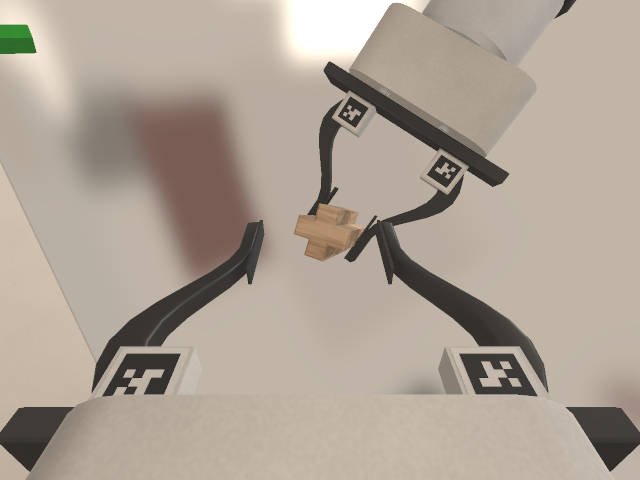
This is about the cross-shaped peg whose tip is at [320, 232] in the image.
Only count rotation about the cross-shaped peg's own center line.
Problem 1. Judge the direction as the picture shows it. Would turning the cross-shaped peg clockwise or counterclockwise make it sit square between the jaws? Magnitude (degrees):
Clockwise, 18.2°
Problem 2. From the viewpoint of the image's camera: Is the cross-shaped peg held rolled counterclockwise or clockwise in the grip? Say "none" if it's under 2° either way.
Counterclockwise
